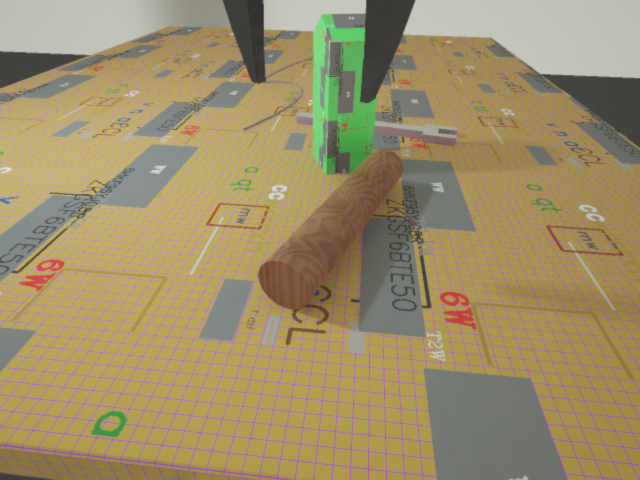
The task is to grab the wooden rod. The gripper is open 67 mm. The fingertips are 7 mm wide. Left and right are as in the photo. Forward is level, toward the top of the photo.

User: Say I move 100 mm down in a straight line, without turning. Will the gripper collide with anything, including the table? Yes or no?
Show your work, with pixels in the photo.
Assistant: Path of the gripper's tip: (309, 91) to (309, 235)
Height above the table: 126 mm to 26 mm
Nothing is in the way.
Answer: No
